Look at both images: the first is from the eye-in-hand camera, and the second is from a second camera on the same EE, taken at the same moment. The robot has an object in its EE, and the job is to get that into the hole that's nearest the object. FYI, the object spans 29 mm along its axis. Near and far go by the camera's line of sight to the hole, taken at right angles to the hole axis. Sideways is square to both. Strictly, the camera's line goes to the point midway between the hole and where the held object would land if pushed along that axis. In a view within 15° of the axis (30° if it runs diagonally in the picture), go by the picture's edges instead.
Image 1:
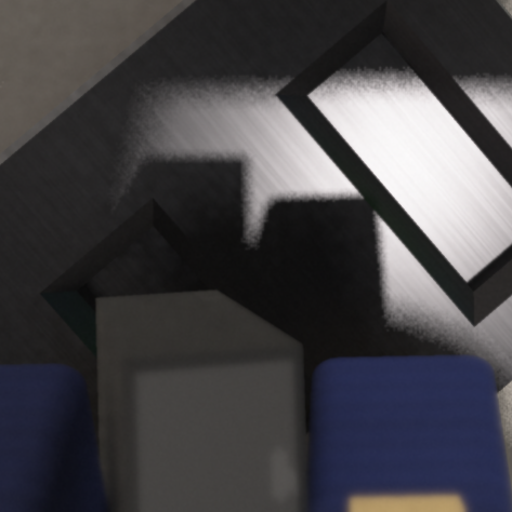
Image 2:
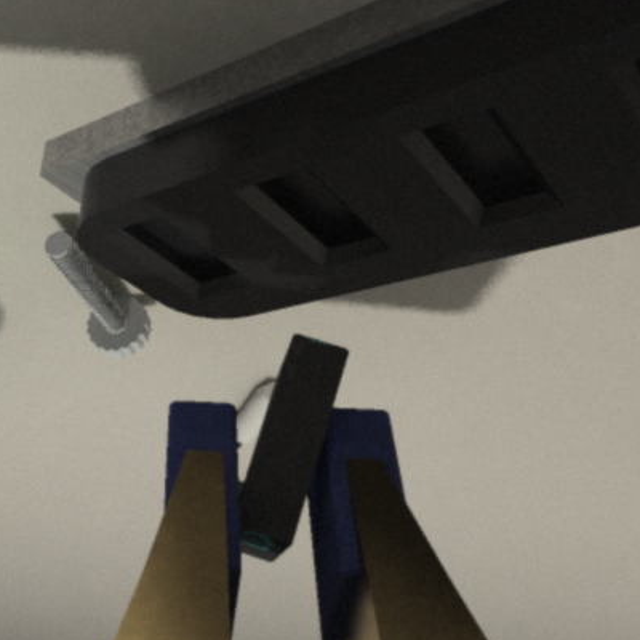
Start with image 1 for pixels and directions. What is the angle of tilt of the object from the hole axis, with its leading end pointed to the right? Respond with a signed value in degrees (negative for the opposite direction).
-10
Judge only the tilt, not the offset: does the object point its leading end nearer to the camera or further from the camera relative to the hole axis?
further
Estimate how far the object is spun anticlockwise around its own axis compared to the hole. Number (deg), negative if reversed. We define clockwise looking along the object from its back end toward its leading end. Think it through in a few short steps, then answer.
Across its leading end, its midline runs from (108, 466) to (212, 455)
Matched to the hole, that would run from (120, 498) to (199, 424)
So it's rolled about 39° clockwise
So: -39
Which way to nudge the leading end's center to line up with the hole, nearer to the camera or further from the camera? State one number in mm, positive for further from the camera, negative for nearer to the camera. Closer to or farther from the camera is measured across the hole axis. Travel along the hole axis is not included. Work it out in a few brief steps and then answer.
Image 1: leading end at (160, 461), hole at (198, 362)
Image 2: leading end at (311, 362), hole at (316, 221)
Let g be the gap along the axis, d the offset away from image 1's camera, and s the offset to the right in image 1
s ≈ -0.1 mm
In image 1 it looks 6.9 mm out along the axis: 0.27 g + 0.96 d = 6.9
In image 2 it looks 20.8 mm out along the axis: 0.86 g - 0.45 d - 0.25 s = 20.8
Solving: g = 24.3 mm, d = 0.3 mm
So: -0.3
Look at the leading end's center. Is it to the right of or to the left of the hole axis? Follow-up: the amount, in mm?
0.1 mm left
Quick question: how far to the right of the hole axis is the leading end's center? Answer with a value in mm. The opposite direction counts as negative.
-0.1
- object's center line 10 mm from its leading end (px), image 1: (176, 500)
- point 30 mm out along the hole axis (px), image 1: (152, 488)
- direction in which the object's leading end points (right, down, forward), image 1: [-0.27, 0.07, 0.96]
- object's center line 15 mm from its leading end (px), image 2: (282, 456)
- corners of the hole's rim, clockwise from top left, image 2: (251, 194), (302, 177), (376, 247), (327, 259)
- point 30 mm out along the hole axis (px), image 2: (307, 398)
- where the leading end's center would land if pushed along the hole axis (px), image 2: (317, 220)
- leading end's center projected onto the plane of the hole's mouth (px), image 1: (196, 365)
